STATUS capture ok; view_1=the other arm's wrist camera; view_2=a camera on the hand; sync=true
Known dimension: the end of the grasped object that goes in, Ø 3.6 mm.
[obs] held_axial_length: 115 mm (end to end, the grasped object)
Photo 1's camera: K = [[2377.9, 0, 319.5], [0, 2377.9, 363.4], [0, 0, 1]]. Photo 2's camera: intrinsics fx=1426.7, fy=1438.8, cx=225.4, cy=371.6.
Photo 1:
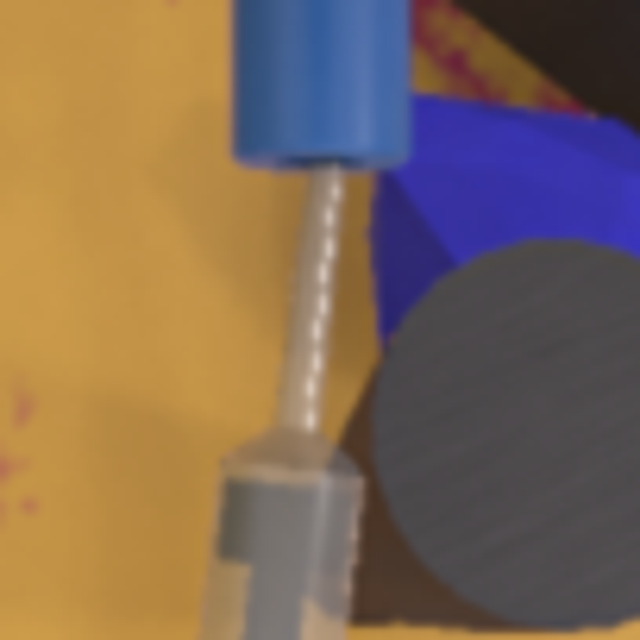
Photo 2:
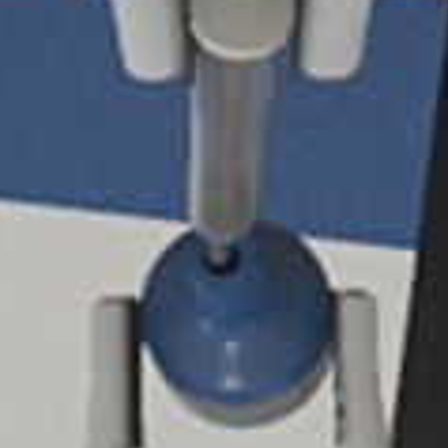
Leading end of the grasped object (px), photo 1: (327, 167)
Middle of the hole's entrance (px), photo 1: (320, 162)
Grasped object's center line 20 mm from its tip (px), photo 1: (295, 431)
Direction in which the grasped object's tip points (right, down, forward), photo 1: [0.12, -0.99, 0.04]
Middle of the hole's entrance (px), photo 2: (222, 258)
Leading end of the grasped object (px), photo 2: (219, 257)
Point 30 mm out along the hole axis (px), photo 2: (205, 197)
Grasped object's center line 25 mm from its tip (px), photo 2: (223, 206)
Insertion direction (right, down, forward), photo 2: [0.09, 0.25, 0.96]
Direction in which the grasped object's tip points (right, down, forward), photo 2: [-0.03, 0.26, 0.97]
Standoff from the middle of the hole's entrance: 0.3 mm
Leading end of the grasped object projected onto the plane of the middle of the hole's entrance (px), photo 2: (219, 257)
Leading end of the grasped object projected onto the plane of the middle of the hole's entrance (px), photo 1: (327, 162)
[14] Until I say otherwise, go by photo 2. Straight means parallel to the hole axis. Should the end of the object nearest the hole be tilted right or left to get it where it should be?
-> right
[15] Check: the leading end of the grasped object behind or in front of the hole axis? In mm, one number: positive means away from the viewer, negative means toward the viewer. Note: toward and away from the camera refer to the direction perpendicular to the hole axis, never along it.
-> 0.3
